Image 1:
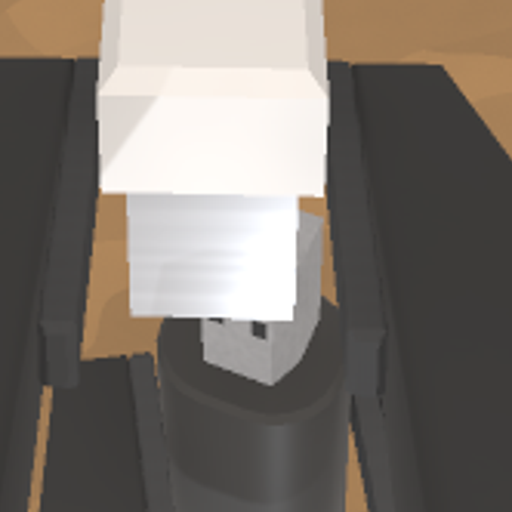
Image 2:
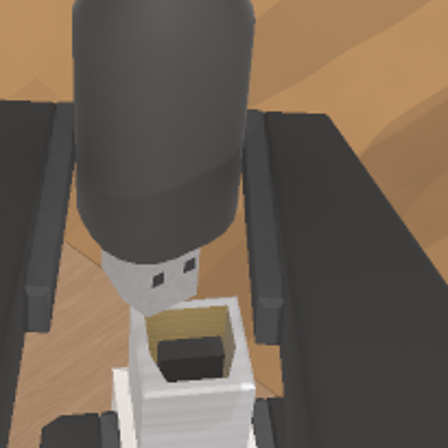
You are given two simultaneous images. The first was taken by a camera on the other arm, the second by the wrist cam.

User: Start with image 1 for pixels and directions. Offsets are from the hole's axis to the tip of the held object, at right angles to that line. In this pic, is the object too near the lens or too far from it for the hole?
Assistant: Too far
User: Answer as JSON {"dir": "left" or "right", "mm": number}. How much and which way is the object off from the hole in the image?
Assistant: {"dir": "right", "mm": 3.1}
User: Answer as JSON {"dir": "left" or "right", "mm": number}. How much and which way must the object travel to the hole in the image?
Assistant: {"dir": "left", "mm": 3.1}
